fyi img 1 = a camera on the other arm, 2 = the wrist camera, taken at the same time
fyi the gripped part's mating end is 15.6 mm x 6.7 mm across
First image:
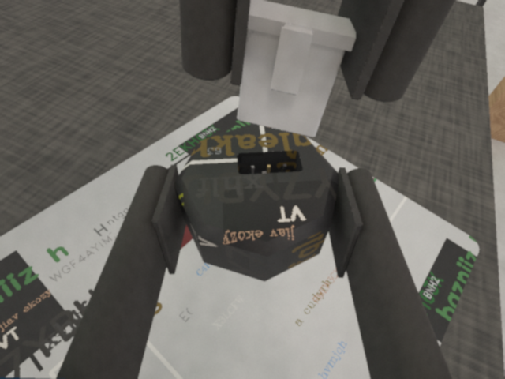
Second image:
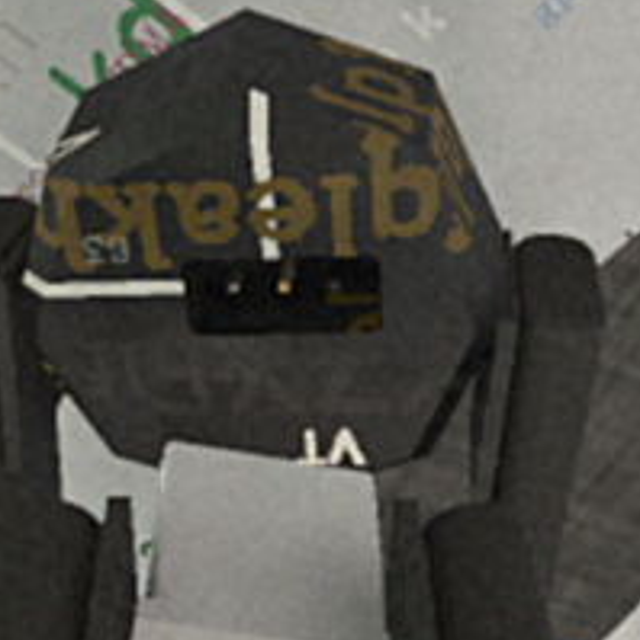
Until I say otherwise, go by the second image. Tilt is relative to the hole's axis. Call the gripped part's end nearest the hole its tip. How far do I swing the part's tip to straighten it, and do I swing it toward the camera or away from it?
4°, toward the camera
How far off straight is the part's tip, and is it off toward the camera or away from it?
4°, away from the camera
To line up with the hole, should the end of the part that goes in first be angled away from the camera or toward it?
toward
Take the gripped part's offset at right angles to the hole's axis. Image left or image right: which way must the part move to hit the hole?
Image left
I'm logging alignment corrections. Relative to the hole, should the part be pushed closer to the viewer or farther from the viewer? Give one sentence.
It should be pushed closer to the viewer.
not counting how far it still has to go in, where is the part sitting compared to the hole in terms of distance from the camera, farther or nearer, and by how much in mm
farther, 5 mm
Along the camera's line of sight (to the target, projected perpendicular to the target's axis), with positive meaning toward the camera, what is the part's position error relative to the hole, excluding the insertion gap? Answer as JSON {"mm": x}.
{"mm": -5}
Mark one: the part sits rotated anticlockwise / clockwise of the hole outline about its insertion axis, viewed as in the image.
clockwise
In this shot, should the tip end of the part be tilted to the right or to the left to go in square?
It should be tilted to the right.
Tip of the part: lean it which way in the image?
Right
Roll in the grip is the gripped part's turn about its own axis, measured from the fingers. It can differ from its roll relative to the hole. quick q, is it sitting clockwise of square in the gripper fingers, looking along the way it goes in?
yes
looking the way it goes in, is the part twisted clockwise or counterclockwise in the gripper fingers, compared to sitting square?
clockwise
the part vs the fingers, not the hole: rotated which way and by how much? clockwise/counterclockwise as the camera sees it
clockwise, 11°
